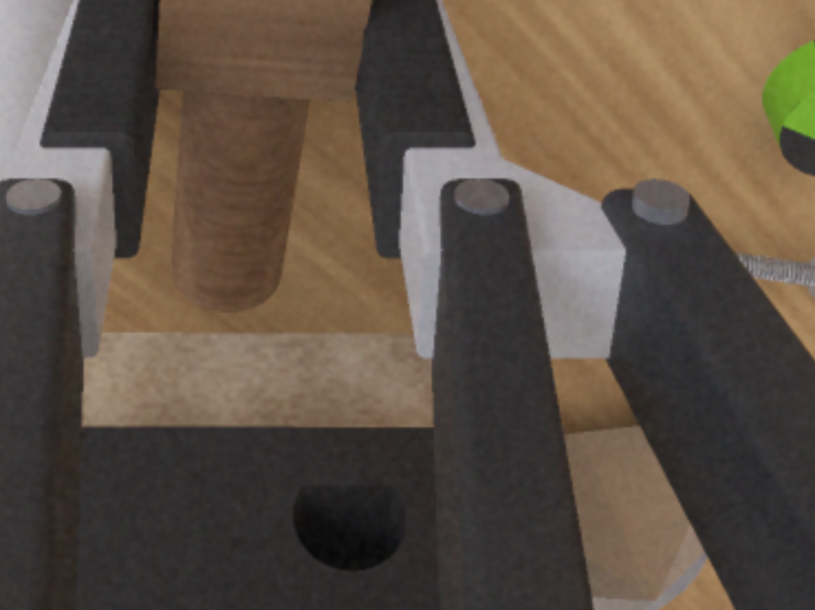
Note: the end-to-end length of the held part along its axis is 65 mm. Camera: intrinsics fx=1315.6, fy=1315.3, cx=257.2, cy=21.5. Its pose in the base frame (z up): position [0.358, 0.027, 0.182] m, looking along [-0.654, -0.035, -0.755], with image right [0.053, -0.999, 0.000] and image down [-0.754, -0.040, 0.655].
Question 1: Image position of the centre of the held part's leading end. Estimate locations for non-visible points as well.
(225, 270)

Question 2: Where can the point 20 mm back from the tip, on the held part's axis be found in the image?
(236, 176)

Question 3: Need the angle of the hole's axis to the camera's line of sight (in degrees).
29°

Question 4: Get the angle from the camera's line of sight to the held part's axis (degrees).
38°

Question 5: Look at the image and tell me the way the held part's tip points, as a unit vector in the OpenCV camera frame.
[-0.09, 0.75, 0.65]

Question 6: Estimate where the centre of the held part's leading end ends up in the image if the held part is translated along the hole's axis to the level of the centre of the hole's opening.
(227, 378)

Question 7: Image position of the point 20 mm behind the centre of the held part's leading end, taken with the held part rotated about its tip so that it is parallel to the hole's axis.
(223, 176)

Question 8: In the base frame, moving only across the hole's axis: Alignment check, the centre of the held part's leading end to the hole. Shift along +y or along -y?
-y

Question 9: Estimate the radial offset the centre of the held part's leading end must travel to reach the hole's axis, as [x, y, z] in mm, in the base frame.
[0.9, -17.8, 22.9]

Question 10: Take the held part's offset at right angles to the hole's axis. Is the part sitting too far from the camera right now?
Yes

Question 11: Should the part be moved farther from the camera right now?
No

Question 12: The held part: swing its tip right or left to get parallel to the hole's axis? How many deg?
right, 5°

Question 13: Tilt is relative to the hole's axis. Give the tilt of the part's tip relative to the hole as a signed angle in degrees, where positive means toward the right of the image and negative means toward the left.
-5°

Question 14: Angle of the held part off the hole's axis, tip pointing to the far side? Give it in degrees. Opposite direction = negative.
0

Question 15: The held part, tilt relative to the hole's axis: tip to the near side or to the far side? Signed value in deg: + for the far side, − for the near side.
0

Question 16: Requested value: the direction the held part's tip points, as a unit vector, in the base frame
[-1.00, 0.04, 0.00]

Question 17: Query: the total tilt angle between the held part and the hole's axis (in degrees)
5°
